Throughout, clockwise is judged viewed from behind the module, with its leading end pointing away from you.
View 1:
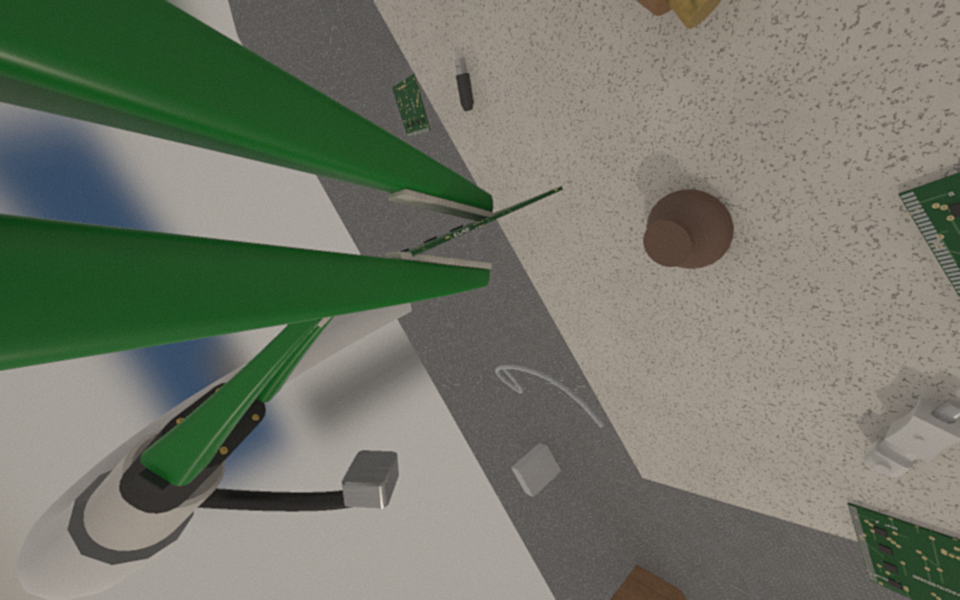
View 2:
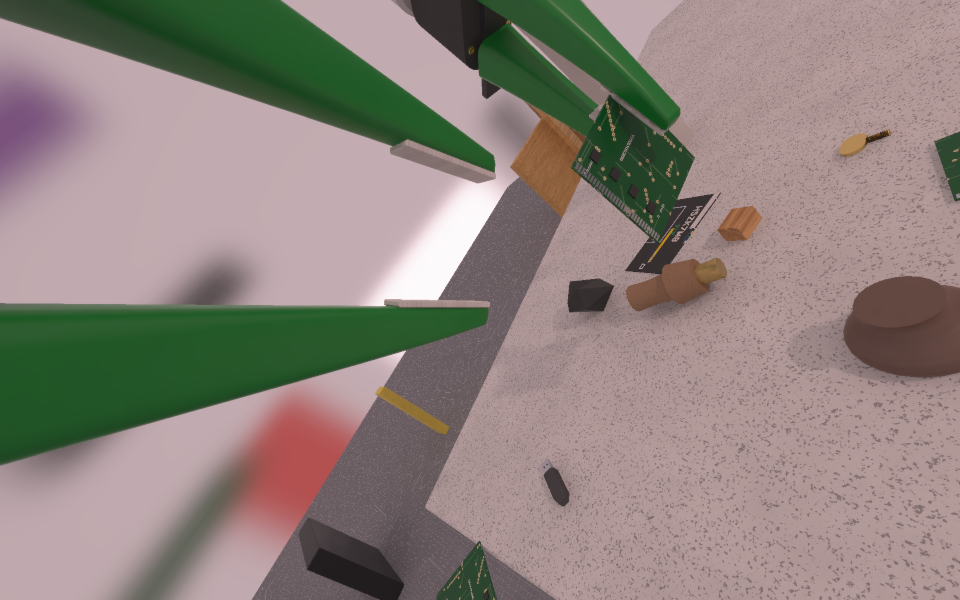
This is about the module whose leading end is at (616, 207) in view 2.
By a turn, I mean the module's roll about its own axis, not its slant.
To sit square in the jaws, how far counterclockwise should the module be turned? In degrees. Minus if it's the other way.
-28

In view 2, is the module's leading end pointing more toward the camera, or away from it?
toward

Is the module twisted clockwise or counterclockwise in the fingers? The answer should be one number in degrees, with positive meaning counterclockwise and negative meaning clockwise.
+28
